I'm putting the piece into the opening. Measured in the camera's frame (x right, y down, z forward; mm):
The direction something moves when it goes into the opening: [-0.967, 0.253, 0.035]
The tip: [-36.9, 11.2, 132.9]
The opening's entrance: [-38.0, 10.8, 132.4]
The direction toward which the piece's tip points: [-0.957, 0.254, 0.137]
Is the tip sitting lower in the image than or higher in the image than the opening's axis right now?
Lower

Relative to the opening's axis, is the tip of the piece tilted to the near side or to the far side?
Far side

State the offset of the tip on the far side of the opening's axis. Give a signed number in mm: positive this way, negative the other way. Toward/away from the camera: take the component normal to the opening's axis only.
0.6
